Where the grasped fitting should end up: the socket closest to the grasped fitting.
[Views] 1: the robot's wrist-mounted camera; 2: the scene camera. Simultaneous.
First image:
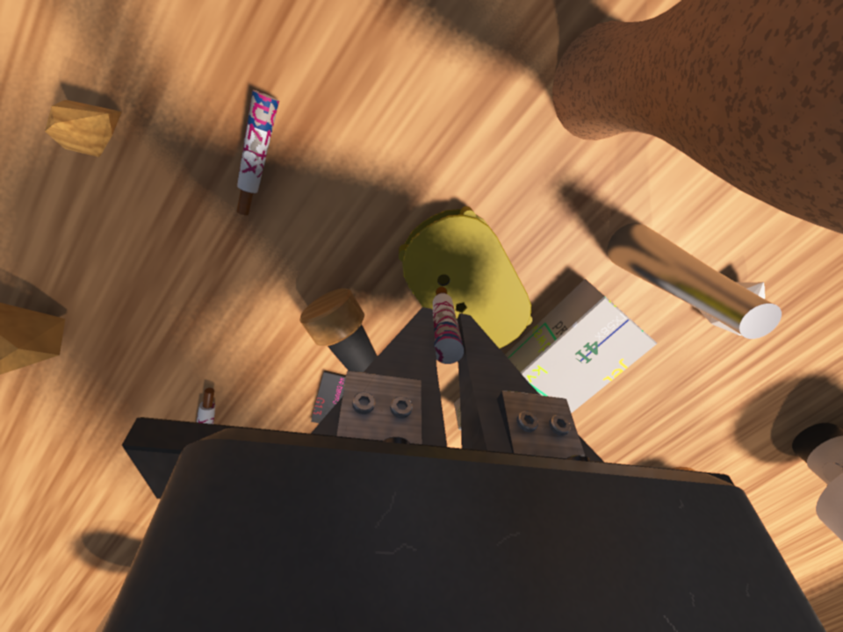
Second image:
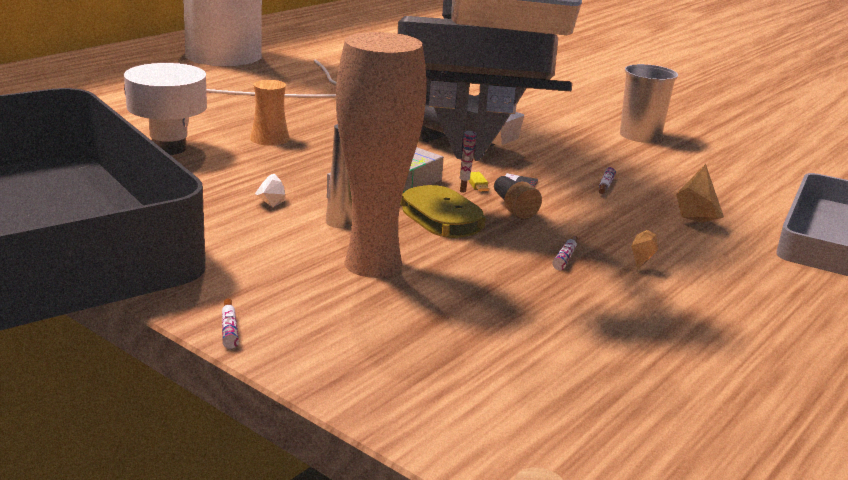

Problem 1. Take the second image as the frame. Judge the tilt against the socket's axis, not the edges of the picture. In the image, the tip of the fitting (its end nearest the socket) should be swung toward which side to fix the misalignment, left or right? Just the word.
right
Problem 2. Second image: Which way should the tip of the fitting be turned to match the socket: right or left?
Right
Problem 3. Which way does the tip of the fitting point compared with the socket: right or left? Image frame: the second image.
Left
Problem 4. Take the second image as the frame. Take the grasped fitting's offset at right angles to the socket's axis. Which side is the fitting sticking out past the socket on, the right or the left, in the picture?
right
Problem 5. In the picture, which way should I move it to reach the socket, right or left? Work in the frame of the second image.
left
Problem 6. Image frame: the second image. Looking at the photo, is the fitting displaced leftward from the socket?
No
